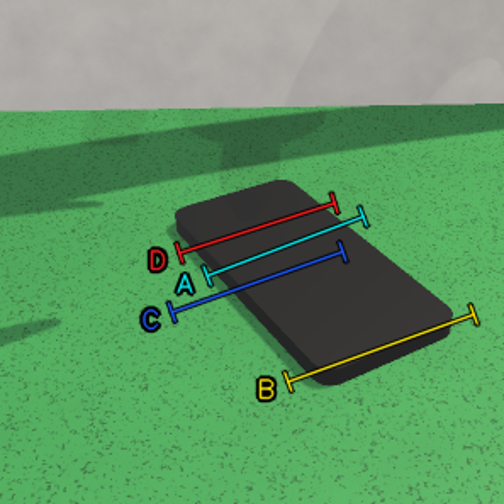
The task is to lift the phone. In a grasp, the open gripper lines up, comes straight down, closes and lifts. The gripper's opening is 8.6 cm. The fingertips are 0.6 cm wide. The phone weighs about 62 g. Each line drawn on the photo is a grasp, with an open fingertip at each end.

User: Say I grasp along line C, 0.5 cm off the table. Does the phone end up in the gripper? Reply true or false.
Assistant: false
